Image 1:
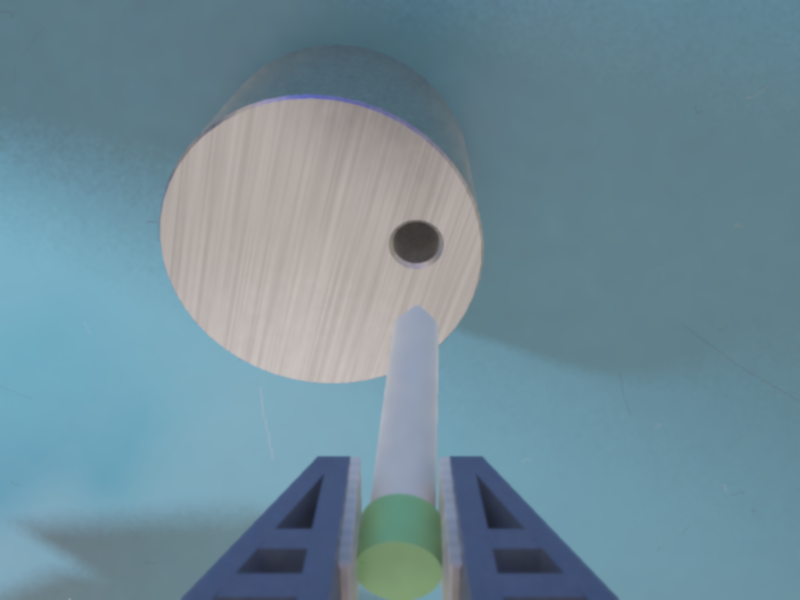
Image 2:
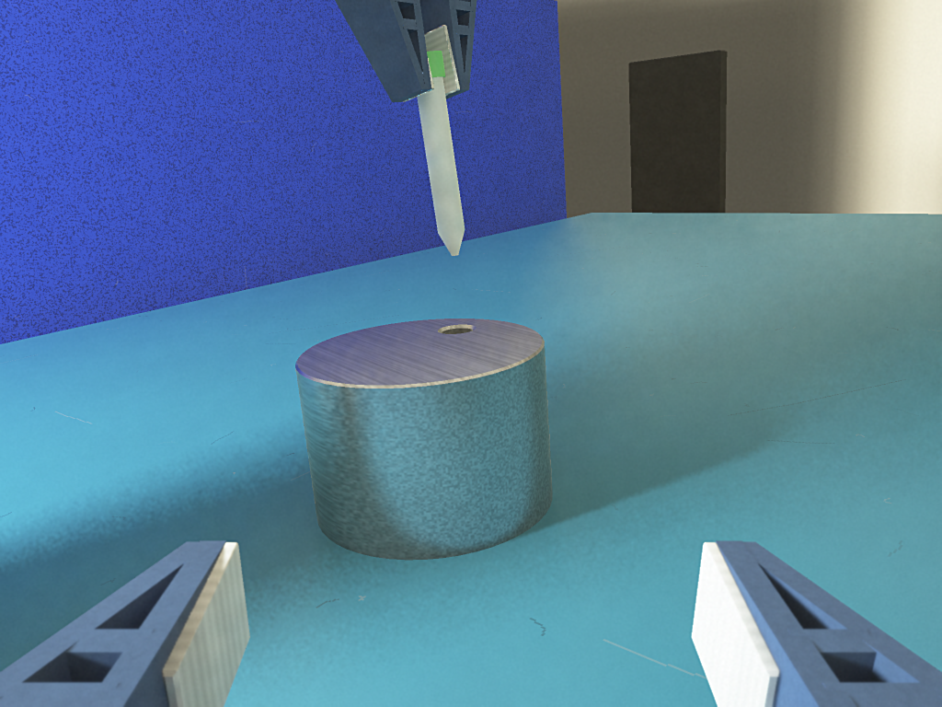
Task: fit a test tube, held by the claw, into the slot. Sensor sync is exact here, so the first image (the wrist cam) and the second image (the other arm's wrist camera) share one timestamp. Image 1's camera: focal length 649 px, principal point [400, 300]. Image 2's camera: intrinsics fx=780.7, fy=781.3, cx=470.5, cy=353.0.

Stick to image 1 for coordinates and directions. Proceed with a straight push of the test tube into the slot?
Not yet. Swing the test tube's rear end 2.4° to the right and 2.9° away from the viewer, pivoting on its leading end. Move the test tube 1.8 mm toward the viewer. Then slide it straight in.
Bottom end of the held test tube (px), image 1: [417, 309]
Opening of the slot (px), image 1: [416, 245]
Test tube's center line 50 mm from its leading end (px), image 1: [405, 476]
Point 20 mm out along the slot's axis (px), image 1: [416, 286]
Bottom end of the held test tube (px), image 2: [455, 255]
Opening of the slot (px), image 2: [457, 329]
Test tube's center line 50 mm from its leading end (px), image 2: [432, 106]
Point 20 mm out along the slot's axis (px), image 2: [452, 274]
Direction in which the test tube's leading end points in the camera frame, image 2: [0.14, 0.95, 0.27]
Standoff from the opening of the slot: 26.8 mm
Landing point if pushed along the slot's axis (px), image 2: [461, 329]
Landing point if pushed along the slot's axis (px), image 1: [416, 251]
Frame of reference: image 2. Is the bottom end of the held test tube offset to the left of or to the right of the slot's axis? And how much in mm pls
Right, 1.5 mm
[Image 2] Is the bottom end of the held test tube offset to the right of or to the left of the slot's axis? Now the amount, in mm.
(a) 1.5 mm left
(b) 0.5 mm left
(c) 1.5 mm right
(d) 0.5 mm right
c
